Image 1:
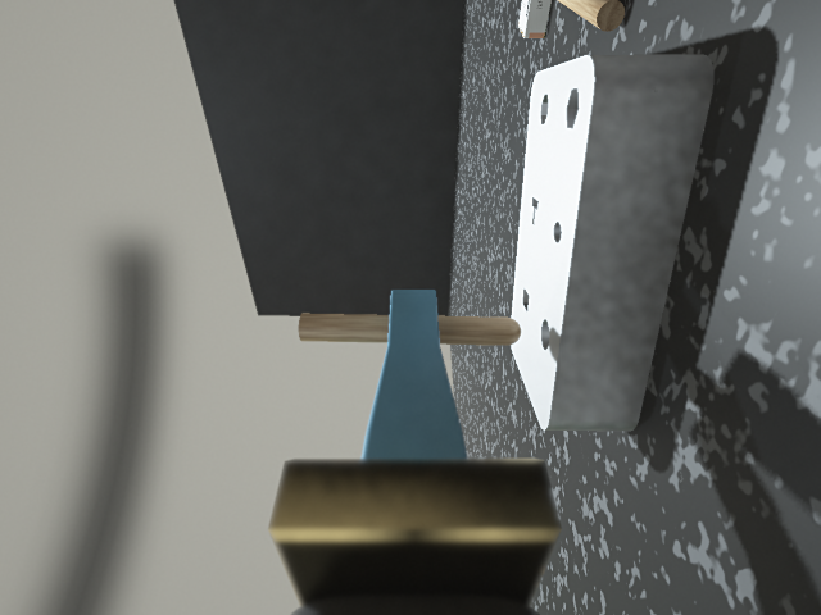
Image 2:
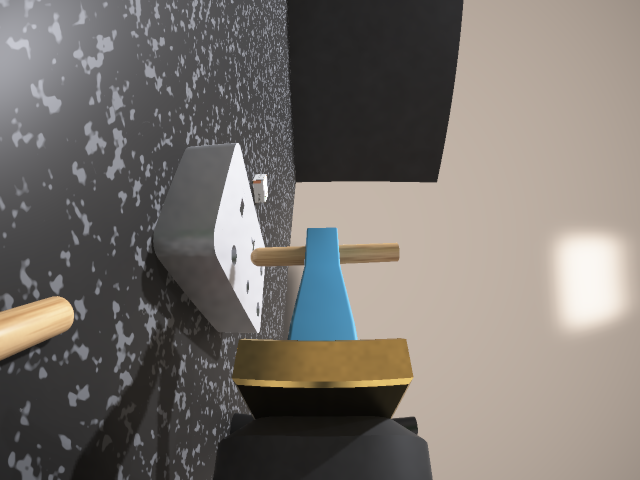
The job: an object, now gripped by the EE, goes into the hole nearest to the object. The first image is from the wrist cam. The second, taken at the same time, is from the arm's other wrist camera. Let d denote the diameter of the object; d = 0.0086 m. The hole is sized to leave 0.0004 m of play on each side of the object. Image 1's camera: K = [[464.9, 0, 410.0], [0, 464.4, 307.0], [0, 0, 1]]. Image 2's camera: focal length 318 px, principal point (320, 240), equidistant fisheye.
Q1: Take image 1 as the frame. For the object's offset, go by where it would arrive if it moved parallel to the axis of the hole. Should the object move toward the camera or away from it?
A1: away
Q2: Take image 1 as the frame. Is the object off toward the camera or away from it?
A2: toward
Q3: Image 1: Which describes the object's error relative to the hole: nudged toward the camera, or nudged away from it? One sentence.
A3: It's nudged toward the camera.
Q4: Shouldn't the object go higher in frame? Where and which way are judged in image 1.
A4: No
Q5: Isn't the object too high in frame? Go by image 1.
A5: Yes
